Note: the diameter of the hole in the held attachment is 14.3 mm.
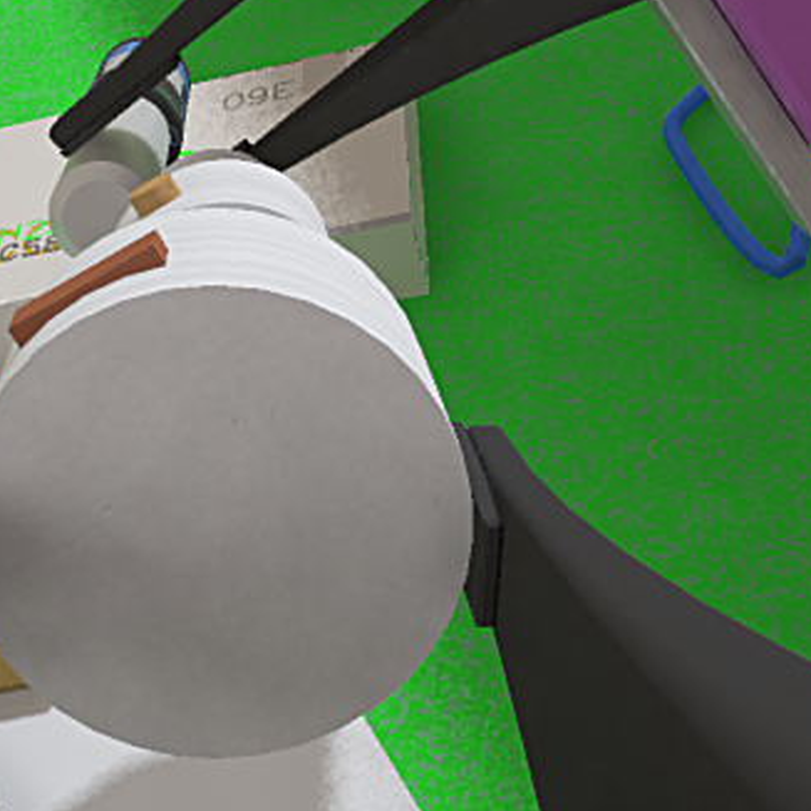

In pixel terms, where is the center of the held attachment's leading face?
[217, 223]
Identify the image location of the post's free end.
[101, 218]
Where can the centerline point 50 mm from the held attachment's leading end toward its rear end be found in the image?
[216, 336]
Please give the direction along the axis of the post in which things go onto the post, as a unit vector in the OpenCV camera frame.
[-0.02, -0.37, 0.93]
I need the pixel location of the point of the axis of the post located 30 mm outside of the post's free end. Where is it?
[82, 278]
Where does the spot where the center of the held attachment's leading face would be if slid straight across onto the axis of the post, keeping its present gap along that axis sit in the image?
[101, 219]
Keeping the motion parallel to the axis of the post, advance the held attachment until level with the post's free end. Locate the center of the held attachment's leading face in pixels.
[217, 223]
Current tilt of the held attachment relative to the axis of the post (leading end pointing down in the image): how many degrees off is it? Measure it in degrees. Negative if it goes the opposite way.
0.0
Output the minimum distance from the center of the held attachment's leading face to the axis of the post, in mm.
15 mm
